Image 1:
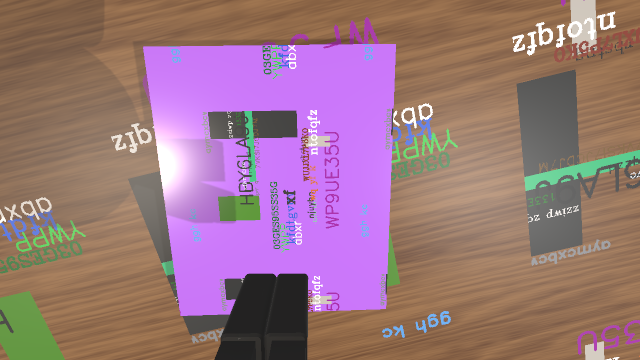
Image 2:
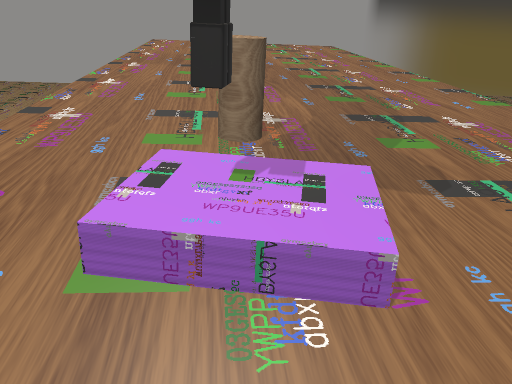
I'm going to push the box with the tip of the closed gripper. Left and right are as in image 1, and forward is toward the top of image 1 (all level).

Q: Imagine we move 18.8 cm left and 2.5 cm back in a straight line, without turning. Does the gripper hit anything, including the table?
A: Yes
